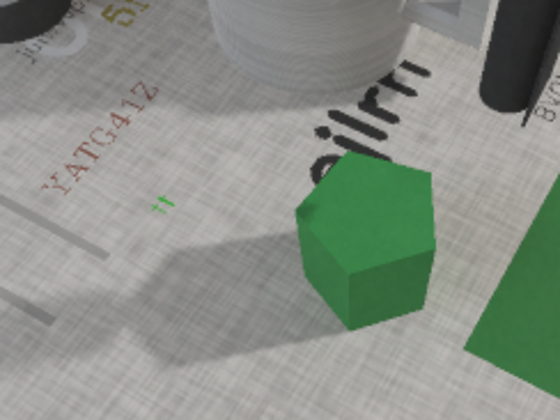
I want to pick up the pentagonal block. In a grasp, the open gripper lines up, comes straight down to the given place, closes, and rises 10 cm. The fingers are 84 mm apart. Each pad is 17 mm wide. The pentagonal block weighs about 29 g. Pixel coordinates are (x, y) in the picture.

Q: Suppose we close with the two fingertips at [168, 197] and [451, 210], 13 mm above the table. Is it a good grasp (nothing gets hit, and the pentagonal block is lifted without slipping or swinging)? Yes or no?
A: Yes
